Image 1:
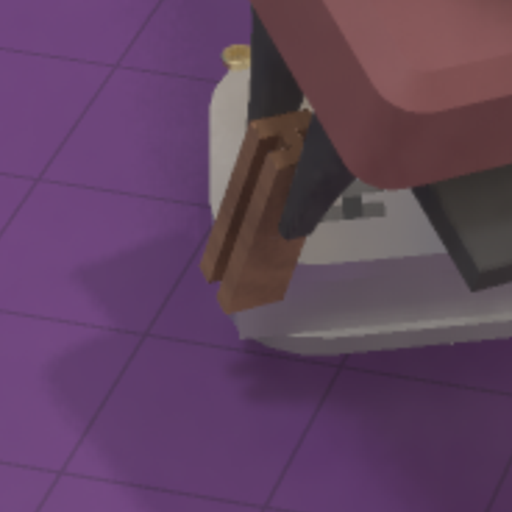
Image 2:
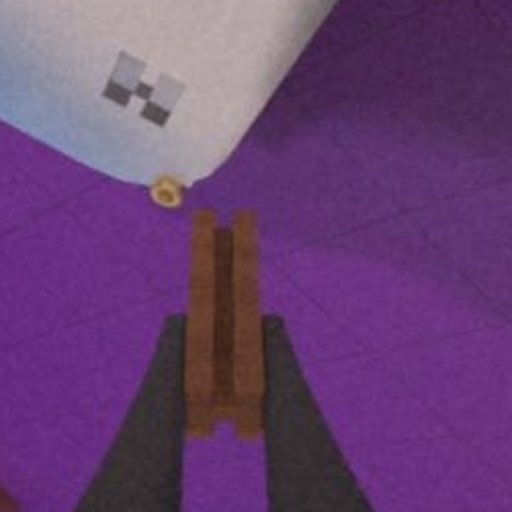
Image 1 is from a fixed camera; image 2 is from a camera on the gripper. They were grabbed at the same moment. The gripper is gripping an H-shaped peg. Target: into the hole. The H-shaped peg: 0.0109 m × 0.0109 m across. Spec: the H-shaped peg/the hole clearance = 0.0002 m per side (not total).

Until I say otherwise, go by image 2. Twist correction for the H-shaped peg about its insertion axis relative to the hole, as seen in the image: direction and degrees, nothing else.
clockwise 25°
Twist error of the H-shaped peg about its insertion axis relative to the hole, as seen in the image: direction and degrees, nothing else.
counterclockwise 25°
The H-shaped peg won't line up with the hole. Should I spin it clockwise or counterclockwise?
Spin it 25° clockwise.
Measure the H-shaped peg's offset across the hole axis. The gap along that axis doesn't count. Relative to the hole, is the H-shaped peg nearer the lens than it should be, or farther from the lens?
Farther
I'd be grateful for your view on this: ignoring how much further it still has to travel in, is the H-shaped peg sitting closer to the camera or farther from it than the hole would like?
farther
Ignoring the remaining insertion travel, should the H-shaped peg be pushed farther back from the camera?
No.
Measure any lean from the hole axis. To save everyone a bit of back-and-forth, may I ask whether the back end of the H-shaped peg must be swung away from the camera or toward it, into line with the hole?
Away
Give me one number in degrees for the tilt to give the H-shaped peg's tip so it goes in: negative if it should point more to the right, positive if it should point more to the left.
-13°
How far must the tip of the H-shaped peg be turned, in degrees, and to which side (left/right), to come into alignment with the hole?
13 degrees, right
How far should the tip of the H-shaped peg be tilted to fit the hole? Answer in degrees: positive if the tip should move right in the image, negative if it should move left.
+13°
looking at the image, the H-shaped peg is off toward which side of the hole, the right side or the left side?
the right side
